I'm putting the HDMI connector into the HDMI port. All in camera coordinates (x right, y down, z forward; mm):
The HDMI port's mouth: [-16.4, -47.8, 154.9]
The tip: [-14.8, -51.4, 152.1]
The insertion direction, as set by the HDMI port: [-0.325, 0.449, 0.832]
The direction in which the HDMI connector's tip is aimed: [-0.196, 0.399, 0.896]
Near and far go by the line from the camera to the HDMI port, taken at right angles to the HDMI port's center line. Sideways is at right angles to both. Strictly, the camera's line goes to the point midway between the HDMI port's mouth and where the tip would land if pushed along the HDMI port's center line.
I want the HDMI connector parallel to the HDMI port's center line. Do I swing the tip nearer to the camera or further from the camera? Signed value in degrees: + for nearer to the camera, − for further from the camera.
+6
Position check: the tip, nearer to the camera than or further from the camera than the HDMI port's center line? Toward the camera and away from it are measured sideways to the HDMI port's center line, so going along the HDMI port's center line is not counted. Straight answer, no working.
Further
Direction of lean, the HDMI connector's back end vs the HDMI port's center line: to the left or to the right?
Left
